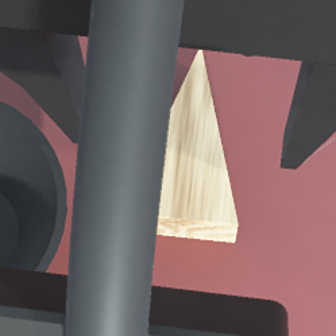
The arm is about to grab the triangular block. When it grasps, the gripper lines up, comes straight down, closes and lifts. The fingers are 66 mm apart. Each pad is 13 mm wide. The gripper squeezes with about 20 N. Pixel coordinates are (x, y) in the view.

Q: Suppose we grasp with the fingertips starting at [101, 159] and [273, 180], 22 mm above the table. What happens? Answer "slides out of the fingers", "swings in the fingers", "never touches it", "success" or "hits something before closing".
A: success
